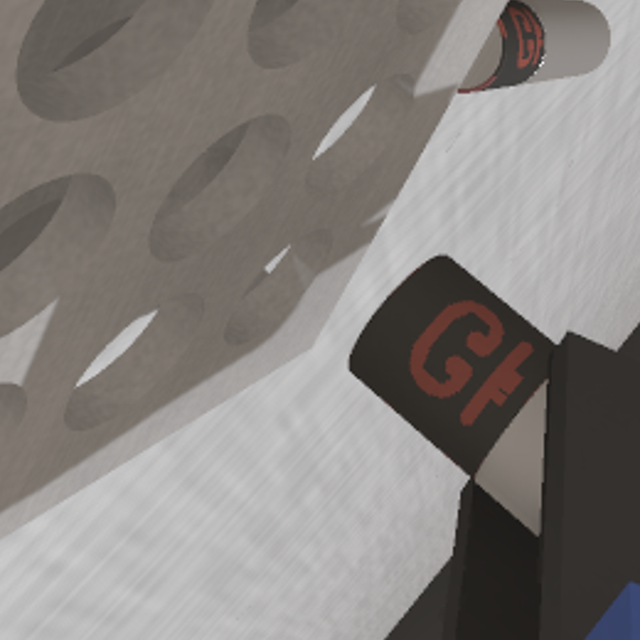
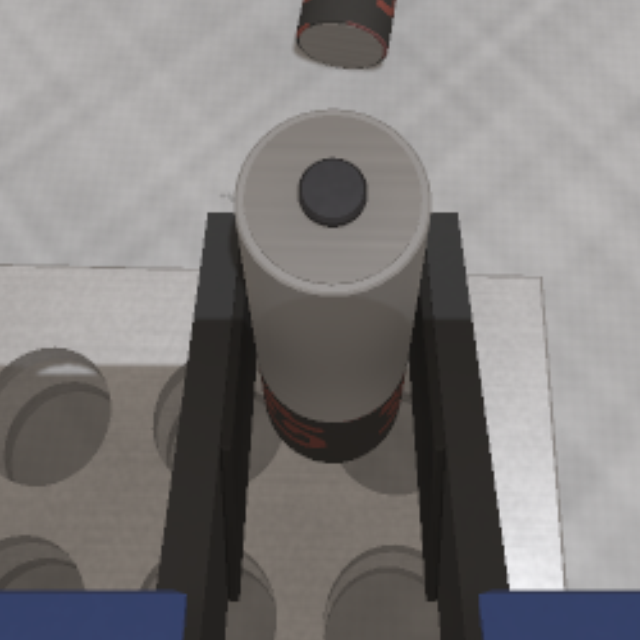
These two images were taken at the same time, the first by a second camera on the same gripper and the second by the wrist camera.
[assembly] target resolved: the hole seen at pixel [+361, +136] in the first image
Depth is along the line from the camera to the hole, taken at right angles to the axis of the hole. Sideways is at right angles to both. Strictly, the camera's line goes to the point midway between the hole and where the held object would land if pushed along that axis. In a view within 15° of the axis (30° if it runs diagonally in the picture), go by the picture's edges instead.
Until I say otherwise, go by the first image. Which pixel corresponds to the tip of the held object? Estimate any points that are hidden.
(397, 310)
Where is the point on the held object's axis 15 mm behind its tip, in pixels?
(515, 410)
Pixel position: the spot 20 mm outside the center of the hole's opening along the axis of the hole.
(522, 266)
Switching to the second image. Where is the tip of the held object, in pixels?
(332, 390)
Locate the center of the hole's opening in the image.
(219, 419)
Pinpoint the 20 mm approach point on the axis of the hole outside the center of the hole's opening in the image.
(204, 365)
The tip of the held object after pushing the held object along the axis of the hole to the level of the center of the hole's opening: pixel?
(332, 420)
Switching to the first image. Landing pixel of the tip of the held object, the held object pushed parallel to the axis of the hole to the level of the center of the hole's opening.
(308, 235)
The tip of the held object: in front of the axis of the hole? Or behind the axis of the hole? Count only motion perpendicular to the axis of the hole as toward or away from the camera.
behind
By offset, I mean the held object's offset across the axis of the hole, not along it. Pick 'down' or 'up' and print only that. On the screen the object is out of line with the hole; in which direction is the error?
down
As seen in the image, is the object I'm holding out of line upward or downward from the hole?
downward
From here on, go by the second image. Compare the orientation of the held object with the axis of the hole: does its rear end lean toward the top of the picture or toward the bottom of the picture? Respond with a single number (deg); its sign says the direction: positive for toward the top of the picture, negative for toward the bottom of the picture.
0
